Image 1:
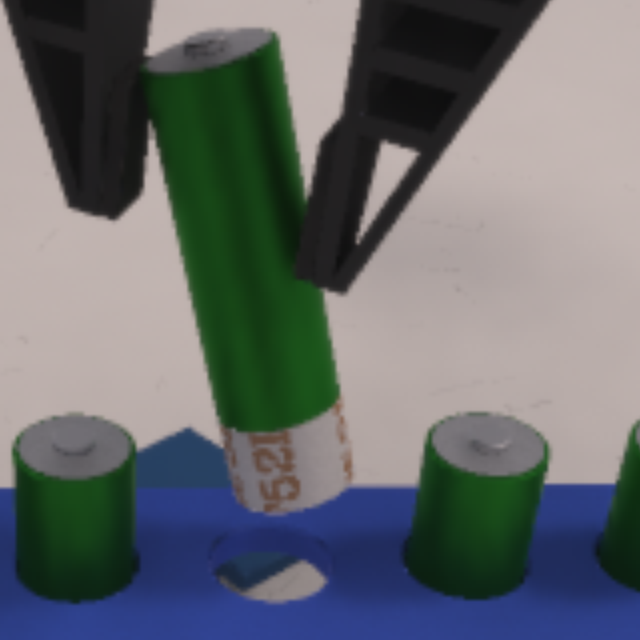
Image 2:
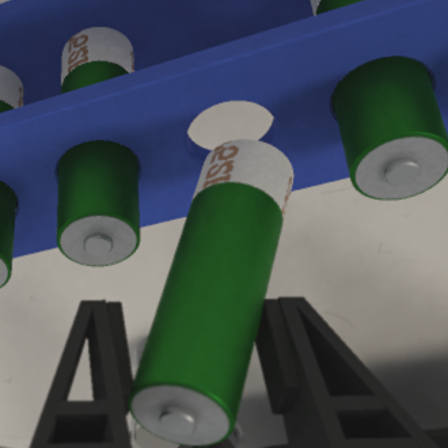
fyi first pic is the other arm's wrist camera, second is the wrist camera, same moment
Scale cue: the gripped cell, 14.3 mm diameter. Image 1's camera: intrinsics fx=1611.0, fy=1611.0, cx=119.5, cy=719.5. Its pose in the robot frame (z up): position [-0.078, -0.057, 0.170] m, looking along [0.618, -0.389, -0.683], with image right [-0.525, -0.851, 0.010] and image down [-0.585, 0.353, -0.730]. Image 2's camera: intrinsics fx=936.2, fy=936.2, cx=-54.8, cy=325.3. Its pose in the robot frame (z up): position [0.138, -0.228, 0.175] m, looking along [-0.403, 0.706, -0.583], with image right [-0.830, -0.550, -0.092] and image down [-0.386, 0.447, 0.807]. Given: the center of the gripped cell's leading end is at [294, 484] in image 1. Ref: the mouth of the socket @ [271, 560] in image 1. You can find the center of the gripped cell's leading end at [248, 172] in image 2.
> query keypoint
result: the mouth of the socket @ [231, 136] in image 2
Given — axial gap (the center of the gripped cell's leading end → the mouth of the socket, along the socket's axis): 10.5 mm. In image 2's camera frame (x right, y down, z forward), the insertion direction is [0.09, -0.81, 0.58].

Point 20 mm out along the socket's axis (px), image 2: [241, 223]
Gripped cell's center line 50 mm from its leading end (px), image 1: [208, 49]
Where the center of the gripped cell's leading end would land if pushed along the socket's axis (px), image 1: [287, 555]

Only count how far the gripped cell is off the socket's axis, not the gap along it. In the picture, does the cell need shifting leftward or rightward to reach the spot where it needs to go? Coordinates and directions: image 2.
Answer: It needs shifting leftward.

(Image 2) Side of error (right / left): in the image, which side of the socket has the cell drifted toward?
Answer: Right

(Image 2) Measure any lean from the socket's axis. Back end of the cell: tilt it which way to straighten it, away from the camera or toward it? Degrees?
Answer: Away from the camera, 7°

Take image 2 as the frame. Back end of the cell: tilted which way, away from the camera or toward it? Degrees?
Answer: Toward the camera, 7°
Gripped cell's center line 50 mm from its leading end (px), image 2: [179, 416]
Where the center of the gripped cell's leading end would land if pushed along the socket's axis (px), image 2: [242, 128]
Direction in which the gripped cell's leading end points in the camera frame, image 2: [0.36, -0.74, 0.56]
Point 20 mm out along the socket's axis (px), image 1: [284, 420]
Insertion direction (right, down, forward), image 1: [-0.01, 0.73, 0.68]

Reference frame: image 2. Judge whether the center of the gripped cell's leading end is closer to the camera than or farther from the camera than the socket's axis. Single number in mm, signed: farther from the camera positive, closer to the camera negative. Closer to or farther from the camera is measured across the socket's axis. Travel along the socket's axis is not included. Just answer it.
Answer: -1.3

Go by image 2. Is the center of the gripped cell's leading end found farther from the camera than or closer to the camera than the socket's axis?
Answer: Closer
